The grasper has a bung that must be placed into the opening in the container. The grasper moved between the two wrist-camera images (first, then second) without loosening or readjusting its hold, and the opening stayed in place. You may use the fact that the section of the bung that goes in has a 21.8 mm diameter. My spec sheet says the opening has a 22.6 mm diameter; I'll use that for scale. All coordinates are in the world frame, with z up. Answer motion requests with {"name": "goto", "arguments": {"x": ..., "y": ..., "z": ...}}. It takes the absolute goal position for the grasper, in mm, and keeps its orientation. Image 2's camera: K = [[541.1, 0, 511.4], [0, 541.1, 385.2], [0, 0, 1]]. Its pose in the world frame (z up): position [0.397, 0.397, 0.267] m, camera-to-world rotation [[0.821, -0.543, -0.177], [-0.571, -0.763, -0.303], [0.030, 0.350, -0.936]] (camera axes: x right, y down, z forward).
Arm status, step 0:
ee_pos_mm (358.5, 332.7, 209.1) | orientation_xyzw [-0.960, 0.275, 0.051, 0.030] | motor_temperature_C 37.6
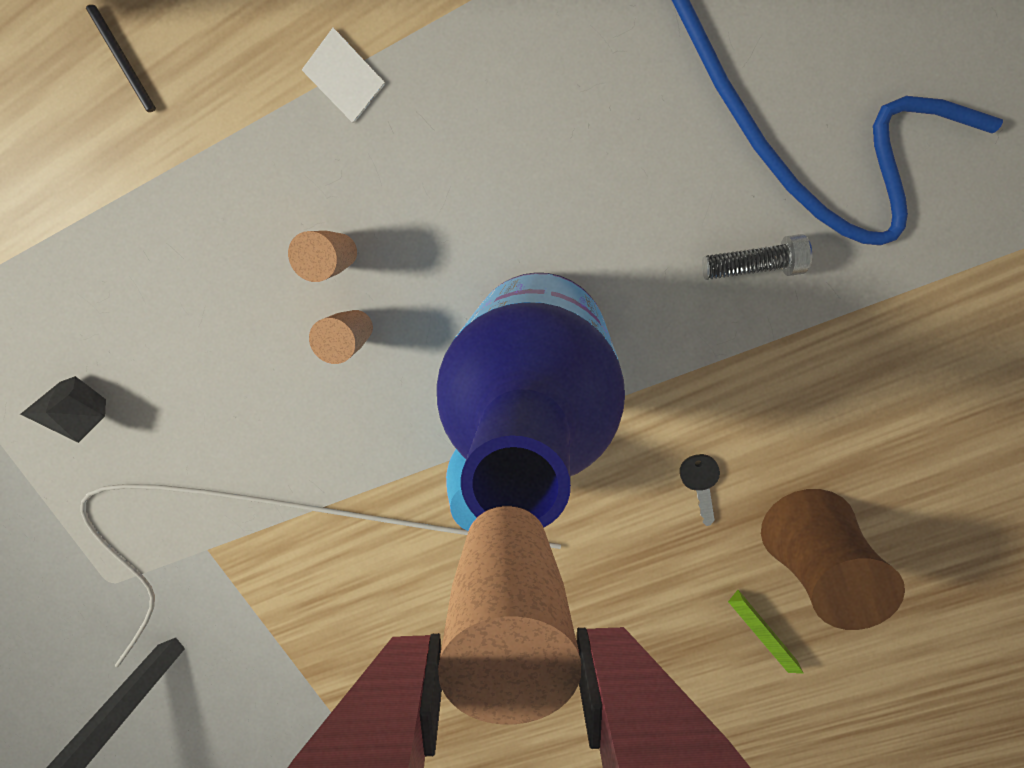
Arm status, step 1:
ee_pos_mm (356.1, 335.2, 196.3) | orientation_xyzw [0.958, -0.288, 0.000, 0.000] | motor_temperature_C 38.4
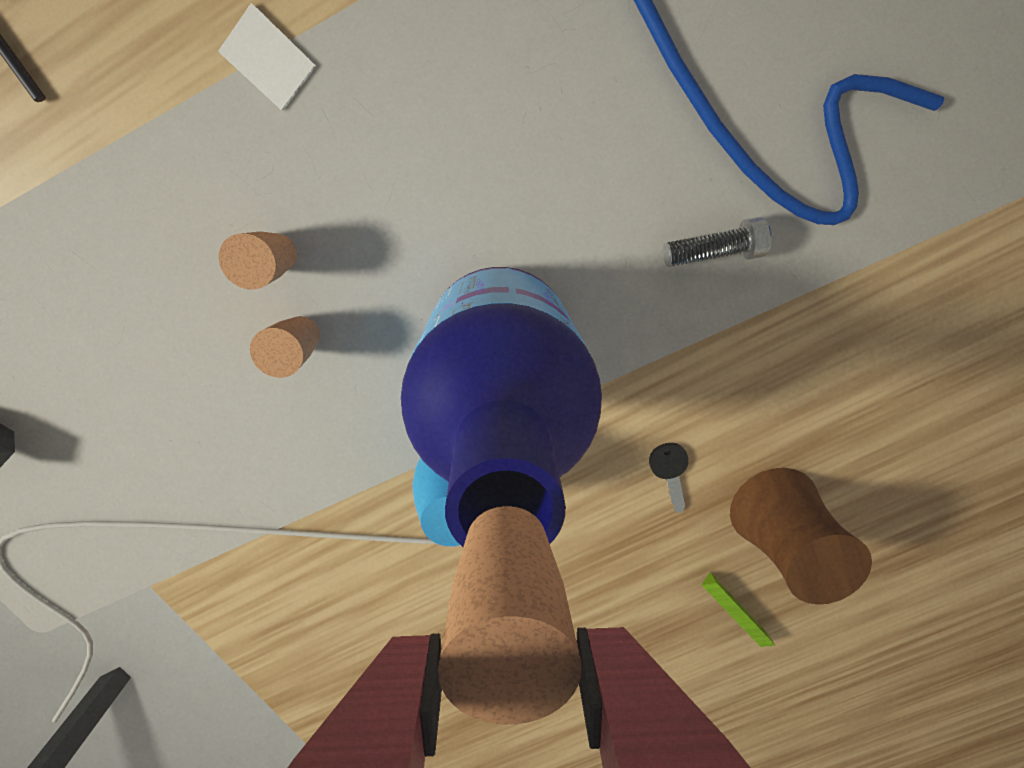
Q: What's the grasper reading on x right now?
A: 356.1

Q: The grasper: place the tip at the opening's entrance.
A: {"name": "goto", "arguments": {"x": 356.1, "y": 335.3, "z": 185.4}}
